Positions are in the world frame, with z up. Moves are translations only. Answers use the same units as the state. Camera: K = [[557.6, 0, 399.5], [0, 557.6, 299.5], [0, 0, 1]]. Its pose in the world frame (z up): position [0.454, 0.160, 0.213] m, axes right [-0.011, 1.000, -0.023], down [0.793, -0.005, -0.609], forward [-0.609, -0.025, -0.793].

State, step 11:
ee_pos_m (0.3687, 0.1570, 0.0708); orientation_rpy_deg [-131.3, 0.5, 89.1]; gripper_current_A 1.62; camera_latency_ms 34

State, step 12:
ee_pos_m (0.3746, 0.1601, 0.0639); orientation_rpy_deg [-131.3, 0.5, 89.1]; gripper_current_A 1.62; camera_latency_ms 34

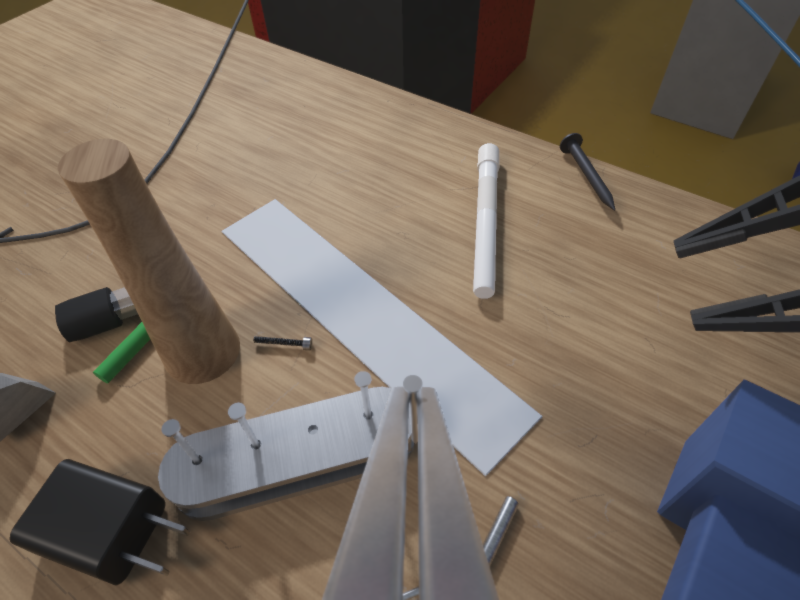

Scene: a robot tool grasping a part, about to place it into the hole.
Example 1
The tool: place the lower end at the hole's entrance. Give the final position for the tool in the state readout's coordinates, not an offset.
(0.3666, 0.1241, 0.0571)
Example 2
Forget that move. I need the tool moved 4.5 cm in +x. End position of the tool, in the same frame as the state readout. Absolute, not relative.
(0.4196, 0.1601, 0.0639)
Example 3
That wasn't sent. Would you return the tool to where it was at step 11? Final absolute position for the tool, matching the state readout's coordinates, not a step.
(0.3687, 0.1570, 0.0708)
